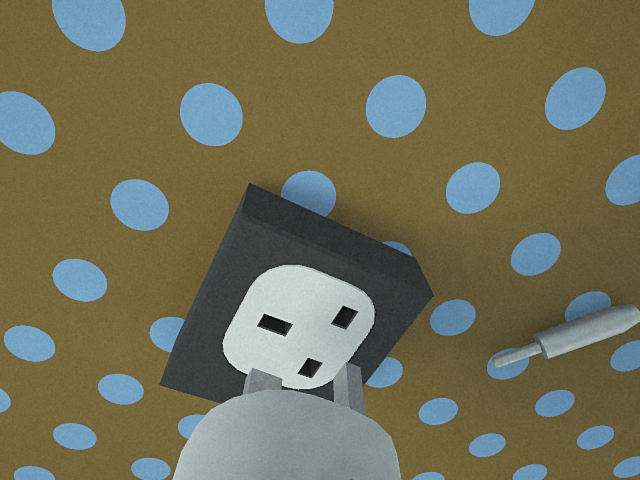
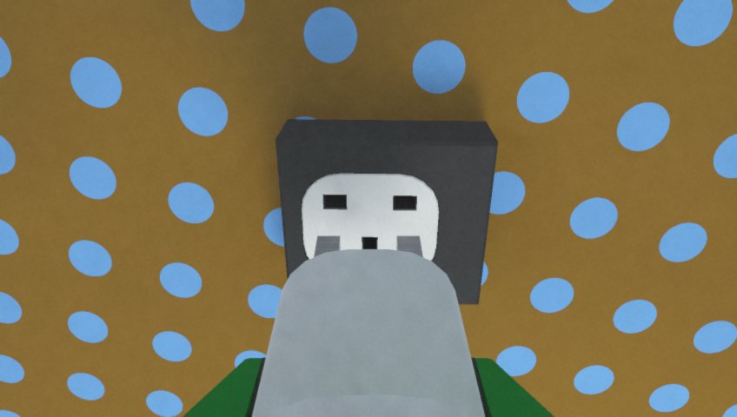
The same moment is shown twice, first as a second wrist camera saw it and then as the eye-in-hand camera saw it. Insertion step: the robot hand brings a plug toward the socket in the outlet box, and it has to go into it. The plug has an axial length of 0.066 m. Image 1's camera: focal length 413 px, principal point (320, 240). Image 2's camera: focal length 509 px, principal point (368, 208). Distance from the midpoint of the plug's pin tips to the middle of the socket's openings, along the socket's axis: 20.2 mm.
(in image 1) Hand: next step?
Tilt the plug's back end 3° right, pivoting on its tip. Move the plug 1.8 mm right and 0.6 mm away from the camera. Then slide it straight in.
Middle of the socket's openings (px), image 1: (298, 333)
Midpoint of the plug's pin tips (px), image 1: (291, 386)
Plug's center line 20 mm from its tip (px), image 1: (286, 463)
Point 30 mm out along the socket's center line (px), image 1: (299, 421)
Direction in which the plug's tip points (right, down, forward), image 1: [0.00, -0.49, 0.87]
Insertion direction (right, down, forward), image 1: [-0.05, -0.48, 0.88]
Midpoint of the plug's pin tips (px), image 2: (368, 268)
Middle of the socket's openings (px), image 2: (369, 229)
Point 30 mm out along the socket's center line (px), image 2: (366, 282)
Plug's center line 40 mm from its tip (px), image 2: (368, 375)
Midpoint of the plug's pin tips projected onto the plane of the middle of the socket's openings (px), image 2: (370, 234)
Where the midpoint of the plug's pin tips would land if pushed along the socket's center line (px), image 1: (292, 332)
